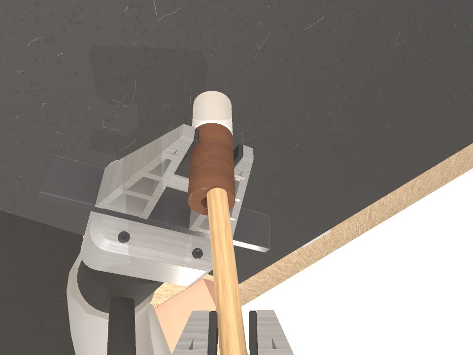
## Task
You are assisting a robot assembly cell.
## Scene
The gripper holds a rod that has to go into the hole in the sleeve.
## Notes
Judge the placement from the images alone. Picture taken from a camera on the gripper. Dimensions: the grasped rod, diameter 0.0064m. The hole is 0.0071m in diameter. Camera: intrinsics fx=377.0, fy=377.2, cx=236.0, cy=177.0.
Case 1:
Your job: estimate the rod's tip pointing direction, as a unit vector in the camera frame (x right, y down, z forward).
[-0.12, -0.76, 0.64]
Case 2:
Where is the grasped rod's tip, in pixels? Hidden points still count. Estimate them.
[216, 192]
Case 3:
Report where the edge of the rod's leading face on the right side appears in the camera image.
[224, 192]
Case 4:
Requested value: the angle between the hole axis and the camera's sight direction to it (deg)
54 degrees
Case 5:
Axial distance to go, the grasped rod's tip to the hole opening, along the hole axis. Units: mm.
0.8 mm
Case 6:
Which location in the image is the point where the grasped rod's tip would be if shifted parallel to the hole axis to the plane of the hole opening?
[216, 190]
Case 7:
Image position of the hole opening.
[211, 202]
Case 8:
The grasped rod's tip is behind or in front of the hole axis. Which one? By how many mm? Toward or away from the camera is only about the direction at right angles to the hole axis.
In front, 6.5 mm
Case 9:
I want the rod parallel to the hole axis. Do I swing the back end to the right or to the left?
Left
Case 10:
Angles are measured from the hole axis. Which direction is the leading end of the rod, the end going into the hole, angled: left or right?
left
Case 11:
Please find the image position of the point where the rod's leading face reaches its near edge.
[216, 187]
